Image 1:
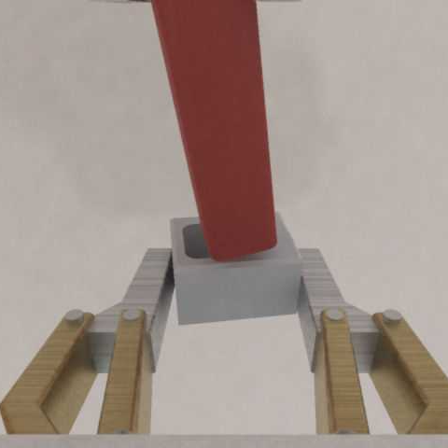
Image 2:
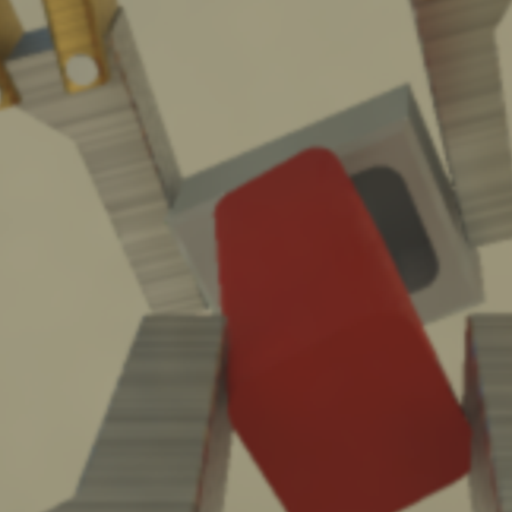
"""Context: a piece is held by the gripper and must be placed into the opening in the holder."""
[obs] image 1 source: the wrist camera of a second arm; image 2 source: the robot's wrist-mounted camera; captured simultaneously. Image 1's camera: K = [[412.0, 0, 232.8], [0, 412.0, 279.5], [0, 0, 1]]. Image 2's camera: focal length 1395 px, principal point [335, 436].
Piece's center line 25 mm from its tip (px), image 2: [313, 282]

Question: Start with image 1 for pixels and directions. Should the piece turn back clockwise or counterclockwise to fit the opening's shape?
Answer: clockwise
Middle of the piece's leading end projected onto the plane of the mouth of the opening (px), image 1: [238, 249]
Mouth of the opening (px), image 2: [357, 245]

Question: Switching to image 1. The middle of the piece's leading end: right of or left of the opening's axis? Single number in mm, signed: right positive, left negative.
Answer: 7

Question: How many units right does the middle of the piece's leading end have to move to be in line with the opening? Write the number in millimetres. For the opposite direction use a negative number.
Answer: -7
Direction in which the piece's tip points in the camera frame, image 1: [0.14, 0.76, 0.63]

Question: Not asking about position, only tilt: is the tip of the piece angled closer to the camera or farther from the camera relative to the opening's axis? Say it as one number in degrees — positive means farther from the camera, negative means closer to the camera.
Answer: 1
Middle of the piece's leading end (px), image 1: [238, 237]

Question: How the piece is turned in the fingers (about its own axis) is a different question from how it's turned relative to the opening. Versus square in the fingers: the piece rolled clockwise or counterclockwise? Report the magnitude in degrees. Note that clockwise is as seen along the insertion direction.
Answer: 28 degrees counterclockwise
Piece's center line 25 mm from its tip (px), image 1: [226, 160]
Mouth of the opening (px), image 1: [215, 238]

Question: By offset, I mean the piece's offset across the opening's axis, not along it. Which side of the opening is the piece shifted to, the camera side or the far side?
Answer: The camera side, 6 mm.

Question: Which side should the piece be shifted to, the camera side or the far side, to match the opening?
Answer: The far side, 6 mm.
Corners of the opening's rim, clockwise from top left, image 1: [181, 224], [241, 220], [253, 254], [185, 259]
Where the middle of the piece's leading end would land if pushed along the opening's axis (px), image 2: [301, 221]
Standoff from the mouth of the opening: 4 mm

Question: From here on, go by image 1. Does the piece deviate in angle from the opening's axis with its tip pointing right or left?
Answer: Right

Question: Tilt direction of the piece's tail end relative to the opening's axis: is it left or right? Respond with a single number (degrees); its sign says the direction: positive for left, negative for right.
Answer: 9
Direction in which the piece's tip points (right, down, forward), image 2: [-0.10, -0.40, 0.91]
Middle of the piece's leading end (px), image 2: [299, 231]
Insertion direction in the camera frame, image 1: [-0.02, 0.78, 0.62]
